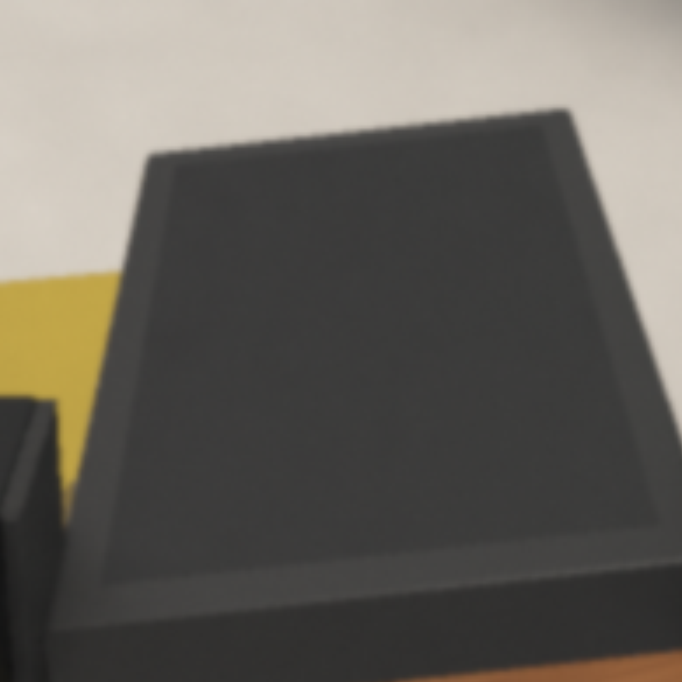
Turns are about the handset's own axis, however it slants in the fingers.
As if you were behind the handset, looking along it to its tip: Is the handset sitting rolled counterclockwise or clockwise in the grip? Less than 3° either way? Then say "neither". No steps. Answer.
counterclockwise
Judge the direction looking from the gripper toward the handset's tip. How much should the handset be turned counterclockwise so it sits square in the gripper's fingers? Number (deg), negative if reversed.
-5.9
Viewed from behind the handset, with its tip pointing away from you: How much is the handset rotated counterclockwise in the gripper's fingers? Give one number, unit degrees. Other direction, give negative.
5.9
